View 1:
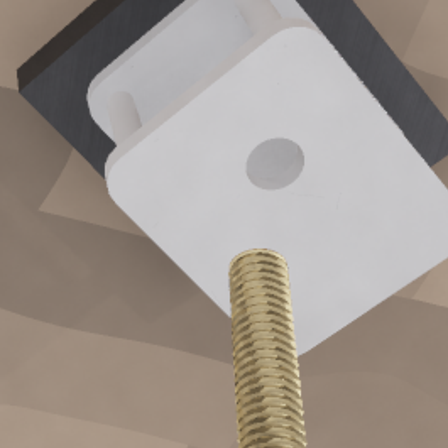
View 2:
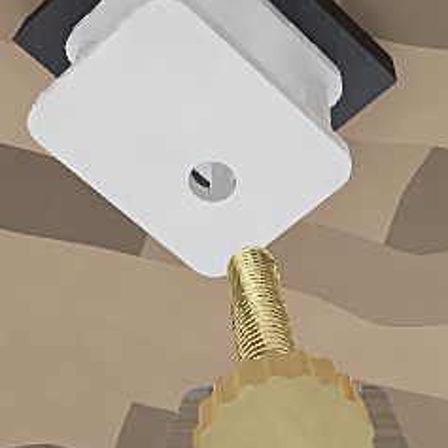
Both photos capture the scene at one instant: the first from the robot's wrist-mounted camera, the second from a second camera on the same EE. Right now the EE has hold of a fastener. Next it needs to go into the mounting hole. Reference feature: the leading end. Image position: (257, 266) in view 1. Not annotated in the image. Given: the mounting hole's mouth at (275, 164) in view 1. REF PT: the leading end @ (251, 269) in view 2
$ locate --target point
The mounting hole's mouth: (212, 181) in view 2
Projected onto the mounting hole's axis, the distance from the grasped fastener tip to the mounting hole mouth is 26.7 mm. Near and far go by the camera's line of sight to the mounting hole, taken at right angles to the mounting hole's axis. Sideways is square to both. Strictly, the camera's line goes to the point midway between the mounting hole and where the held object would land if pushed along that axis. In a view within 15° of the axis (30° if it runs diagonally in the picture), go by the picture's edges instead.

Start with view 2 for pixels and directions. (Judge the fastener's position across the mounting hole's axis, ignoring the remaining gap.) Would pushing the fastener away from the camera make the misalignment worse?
No
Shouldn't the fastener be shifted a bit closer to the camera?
No
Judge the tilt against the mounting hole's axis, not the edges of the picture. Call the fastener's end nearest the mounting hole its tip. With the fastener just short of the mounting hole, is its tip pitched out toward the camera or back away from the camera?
Back away from the camera
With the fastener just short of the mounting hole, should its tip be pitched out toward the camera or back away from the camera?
Out toward the camera
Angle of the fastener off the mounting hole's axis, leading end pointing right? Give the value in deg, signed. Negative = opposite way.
-5
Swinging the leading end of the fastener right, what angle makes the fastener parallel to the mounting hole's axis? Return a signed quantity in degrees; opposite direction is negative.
5
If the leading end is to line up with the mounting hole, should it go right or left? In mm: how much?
8.0 mm left
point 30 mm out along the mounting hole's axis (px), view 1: (328, 266)
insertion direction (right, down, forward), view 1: [0.00, -0.53, 0.85]
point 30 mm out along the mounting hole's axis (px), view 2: (197, 294)
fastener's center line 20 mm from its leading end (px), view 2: (262, 330)
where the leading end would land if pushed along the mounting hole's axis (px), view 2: (256, 172)
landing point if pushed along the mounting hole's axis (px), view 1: (219, 176)
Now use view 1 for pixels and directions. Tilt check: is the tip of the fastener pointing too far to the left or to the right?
right
